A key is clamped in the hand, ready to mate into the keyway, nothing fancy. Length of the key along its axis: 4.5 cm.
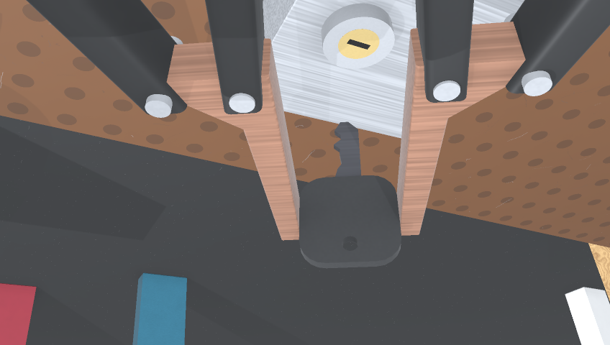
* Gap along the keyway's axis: 3.51 cm
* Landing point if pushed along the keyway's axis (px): (332, 35)
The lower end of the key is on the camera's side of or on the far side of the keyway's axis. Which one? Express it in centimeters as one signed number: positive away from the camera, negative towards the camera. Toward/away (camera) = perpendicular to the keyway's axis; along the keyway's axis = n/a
-0.59
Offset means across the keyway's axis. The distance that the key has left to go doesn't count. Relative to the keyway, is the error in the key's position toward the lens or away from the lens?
Toward the lens
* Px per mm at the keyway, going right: 3.1
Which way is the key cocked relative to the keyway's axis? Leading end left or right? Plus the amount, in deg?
Right, 4°
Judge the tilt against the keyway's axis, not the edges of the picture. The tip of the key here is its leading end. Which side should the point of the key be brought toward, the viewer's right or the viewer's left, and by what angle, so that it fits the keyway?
The viewer's left, 4°
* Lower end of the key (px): (344, 124)
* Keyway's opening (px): (358, 44)
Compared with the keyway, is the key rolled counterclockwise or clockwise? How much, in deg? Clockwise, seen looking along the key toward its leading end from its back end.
Counterclockwise, 31°
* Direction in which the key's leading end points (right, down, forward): [0.00, -0.81, 0.58]
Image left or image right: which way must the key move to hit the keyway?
Image right
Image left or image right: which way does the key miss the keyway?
Image left
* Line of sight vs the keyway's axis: 47°
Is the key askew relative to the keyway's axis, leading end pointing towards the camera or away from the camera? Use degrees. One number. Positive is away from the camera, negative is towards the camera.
5
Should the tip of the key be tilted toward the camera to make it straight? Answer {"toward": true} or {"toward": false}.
{"toward": true}
